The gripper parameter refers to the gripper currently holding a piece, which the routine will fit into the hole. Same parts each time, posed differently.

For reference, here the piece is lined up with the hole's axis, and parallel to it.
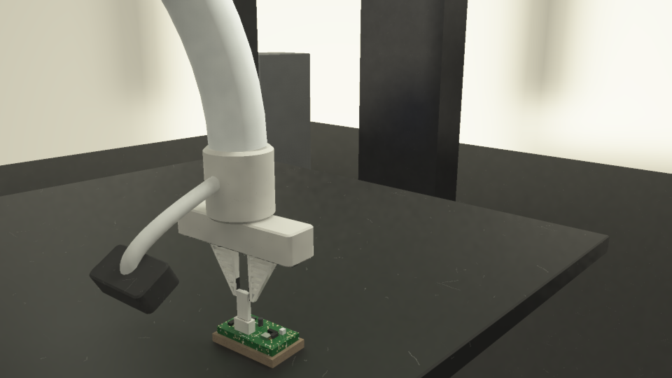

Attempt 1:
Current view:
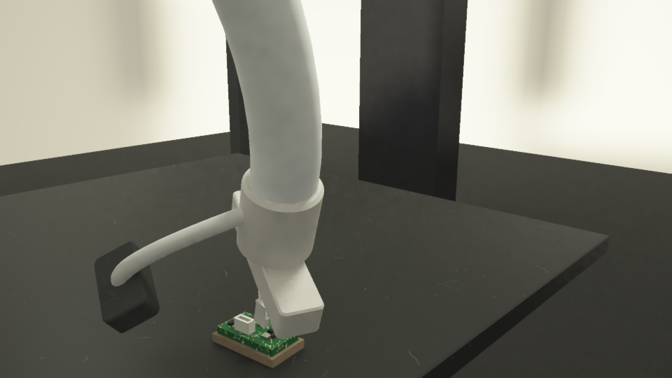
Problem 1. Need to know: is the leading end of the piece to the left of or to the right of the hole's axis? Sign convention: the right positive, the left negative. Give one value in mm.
+15.9
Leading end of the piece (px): (260, 323)
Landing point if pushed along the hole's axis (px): (260, 328)

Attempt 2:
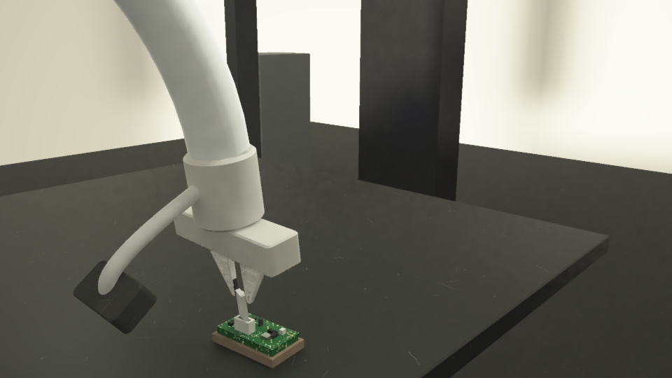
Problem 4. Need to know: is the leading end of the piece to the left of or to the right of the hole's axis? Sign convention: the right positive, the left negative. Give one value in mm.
0.0
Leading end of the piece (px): (244, 317)
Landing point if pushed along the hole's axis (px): (244, 318)

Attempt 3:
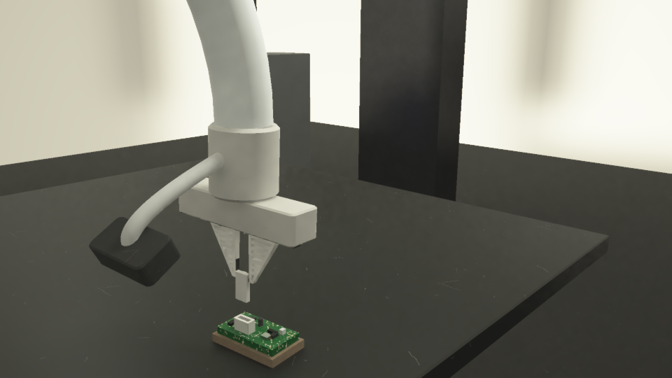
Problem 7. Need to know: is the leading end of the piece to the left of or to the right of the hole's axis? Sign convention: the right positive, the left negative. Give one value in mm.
-0.9
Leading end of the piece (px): (242, 300)
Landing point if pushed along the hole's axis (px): (243, 319)

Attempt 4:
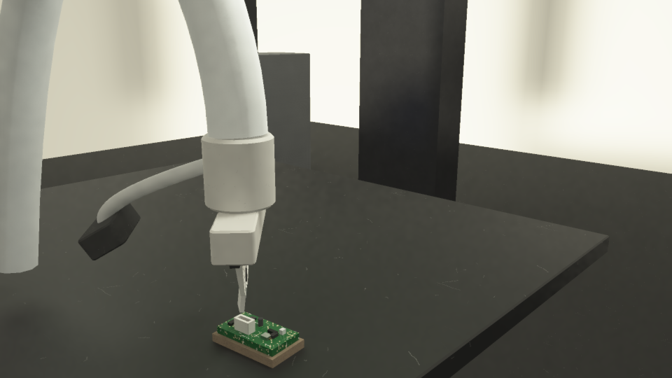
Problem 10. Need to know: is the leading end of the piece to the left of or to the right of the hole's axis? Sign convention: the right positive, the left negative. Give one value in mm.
-3.0
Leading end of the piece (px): (240, 308)
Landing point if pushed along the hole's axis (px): (241, 320)

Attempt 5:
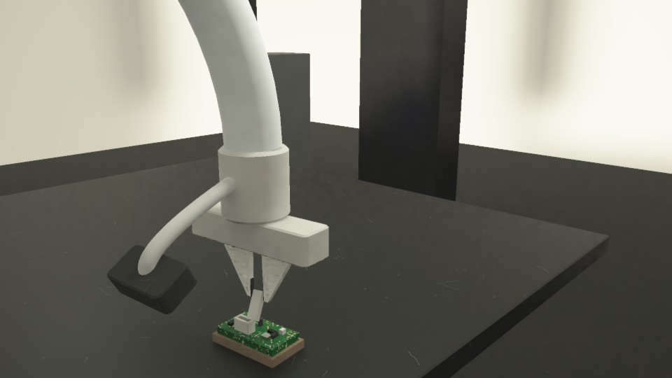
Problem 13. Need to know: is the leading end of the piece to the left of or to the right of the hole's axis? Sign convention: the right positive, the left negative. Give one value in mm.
+8.2
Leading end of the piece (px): (252, 320)
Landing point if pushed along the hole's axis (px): (252, 323)
